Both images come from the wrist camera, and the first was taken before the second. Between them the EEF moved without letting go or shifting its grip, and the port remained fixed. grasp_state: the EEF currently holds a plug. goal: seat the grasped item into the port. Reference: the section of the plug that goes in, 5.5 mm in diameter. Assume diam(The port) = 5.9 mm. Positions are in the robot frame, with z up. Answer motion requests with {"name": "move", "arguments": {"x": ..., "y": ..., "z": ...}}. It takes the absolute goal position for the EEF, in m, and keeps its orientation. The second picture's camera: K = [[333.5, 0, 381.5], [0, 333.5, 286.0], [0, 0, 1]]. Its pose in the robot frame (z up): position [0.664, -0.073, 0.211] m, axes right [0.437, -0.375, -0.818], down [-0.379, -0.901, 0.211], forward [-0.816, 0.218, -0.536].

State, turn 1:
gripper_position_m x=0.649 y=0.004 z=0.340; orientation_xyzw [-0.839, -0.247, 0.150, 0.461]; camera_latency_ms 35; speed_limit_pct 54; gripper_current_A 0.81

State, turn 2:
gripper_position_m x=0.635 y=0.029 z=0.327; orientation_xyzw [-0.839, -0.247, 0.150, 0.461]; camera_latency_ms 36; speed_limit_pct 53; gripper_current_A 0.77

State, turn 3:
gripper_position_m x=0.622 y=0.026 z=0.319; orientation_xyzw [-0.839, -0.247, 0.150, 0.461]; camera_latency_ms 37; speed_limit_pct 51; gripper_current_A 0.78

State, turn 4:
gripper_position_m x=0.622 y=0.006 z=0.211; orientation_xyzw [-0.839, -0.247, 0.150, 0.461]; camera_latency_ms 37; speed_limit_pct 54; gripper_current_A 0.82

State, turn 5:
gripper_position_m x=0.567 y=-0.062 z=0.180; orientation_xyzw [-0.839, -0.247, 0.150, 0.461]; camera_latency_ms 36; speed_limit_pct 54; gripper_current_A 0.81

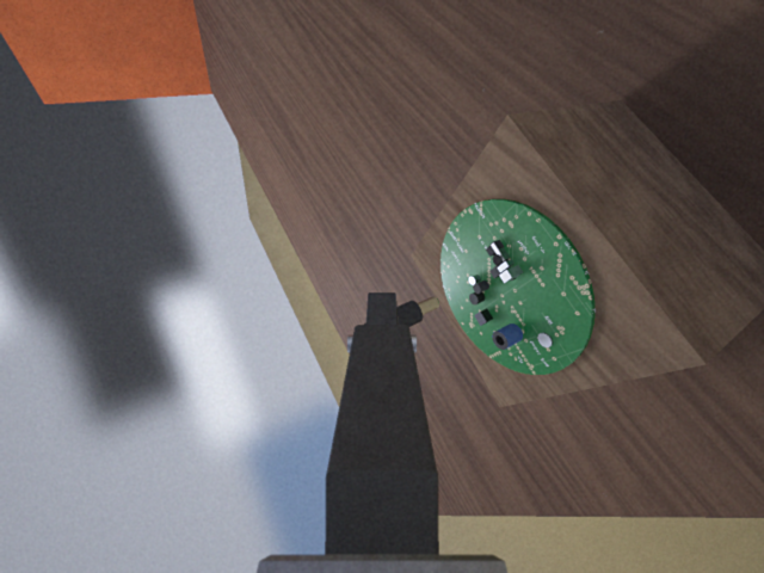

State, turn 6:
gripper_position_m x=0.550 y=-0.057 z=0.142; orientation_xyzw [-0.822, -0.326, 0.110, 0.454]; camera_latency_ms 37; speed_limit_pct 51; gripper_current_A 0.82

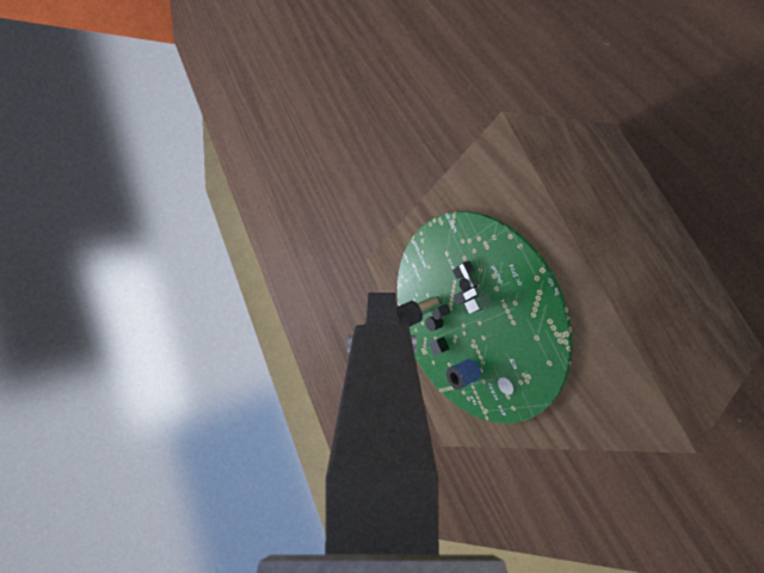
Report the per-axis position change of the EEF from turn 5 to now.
x=-0.017 y=0.005 z=-0.038
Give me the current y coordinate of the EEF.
-0.057 m
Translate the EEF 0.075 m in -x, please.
{"name": "move", "arguments": {"x": 0.475, "y": -0.057, "z": 0.142}}
